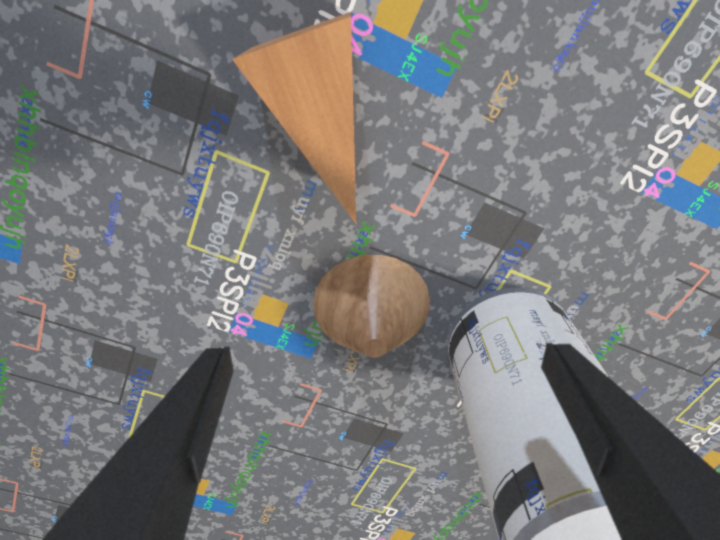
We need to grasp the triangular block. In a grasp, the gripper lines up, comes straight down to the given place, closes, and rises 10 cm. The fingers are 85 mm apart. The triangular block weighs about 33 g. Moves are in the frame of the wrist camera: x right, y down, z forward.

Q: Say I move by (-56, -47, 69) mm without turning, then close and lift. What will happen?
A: A finger hits the triangular block on the way in.

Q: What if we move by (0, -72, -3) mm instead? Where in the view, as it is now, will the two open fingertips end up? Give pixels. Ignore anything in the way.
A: (229, 88) and (547, 87)

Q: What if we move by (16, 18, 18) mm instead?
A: (299, 404) and (573, 401)

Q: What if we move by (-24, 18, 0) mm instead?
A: (143, 423) and (455, 419)

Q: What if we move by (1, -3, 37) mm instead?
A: (263, 330) and (507, 327)

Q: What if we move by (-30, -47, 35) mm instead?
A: (169, 204) and (417, 202)

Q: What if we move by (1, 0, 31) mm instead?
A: (259, 342) and (511, 339)

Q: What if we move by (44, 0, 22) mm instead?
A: (388, 345) and (653, 342)

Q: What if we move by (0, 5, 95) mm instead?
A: (285, 332) and (467, 330)
